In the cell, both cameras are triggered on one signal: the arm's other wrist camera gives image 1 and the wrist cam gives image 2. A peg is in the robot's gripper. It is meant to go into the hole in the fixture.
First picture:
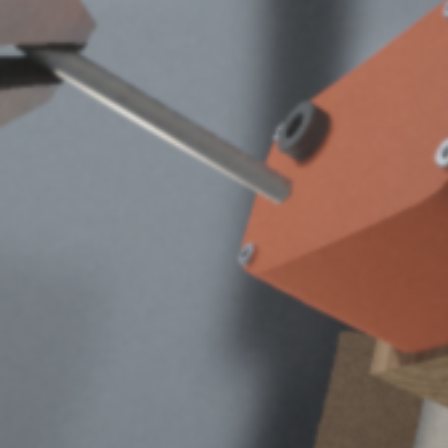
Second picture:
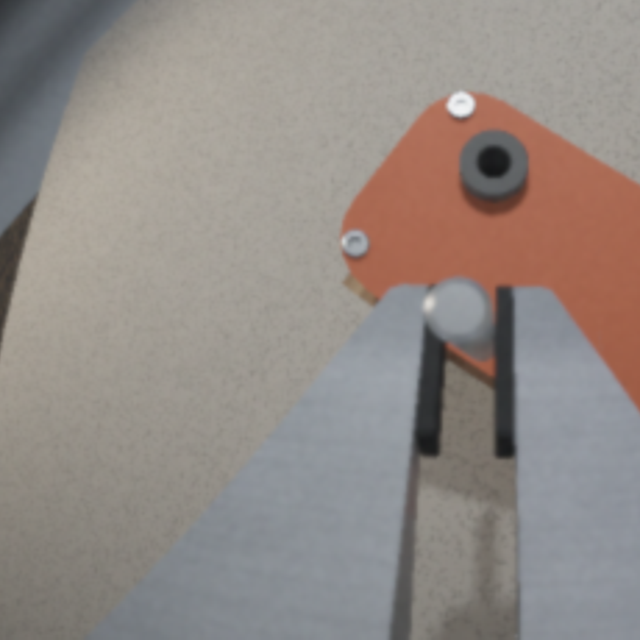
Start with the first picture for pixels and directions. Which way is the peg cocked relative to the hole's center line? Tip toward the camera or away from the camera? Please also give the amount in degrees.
toward, 0.9 deg
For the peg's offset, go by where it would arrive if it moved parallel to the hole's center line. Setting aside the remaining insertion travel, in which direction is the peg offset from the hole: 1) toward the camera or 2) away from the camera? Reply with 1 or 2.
1
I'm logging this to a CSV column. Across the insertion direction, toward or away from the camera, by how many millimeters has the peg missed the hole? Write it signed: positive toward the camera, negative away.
30.7
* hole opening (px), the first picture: [293, 125]
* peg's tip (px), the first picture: [286, 193]
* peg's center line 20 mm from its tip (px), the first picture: [186, 134]
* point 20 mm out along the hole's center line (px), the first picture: [216, 76]
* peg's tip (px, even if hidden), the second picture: [482, 347]
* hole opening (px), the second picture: [493, 161]
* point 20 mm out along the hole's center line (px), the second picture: [494, 123]
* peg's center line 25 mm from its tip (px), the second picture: [477, 339]
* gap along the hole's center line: 7.3 mm
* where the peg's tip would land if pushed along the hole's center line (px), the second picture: [482, 348]
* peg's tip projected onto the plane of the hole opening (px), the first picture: [319, 212]
